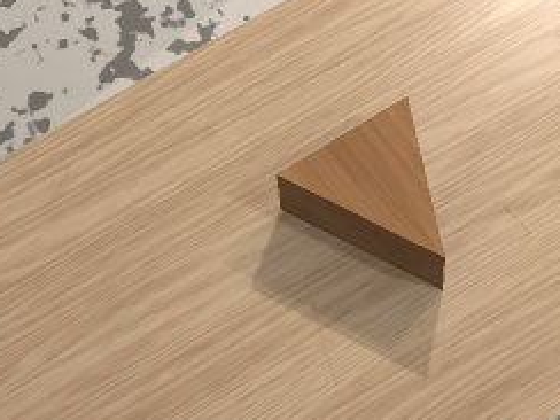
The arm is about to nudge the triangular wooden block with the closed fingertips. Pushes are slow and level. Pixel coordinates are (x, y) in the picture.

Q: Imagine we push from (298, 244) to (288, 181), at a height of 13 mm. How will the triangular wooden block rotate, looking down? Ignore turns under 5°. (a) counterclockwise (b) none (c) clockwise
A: c
